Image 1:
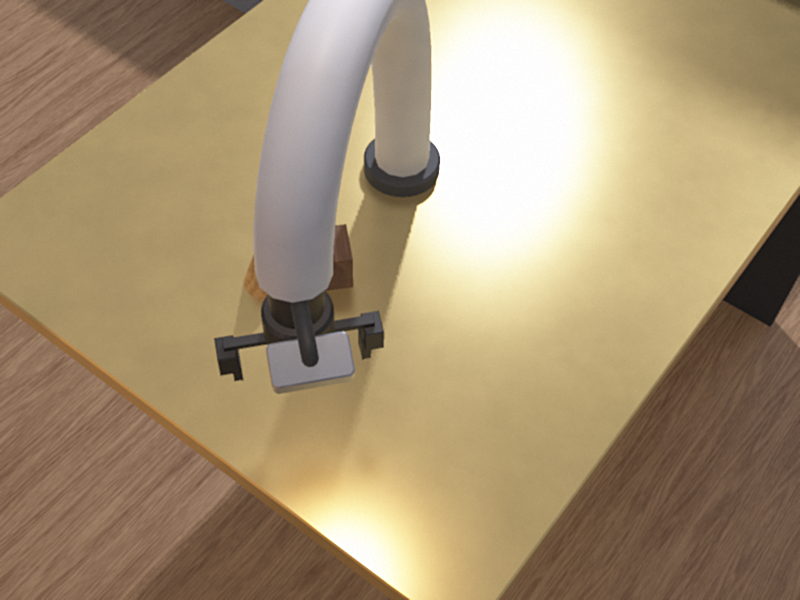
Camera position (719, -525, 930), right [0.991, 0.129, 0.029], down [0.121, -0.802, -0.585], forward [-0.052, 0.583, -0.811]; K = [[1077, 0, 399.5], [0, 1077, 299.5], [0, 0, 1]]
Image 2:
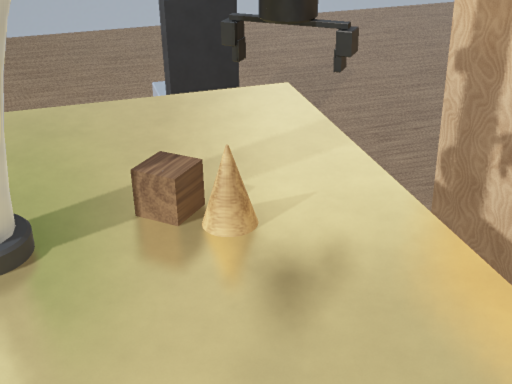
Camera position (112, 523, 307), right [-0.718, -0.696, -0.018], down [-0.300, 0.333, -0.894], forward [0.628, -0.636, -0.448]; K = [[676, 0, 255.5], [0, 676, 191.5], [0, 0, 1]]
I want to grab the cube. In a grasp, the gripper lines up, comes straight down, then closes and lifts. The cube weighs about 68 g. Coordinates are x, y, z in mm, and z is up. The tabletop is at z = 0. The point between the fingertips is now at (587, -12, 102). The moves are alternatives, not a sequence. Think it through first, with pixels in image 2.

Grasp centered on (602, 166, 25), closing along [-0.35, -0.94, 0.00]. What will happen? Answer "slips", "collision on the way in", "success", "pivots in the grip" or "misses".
Open fingertips: (100, 189) and (206, 167)
Their height above the table: 25 mm
Way in: clear.
The fingers overlap it by 24 mm from their tips.
They meet a corner or a slope.
That's too steep for friction to hold.
Answer: slips

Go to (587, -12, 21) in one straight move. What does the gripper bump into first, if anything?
Path of the gripper's tip: (288, 65) to (287, 135)
Height above the table: 102 mm to 21 mm
Nothing is in the way.
Answer: Nothing
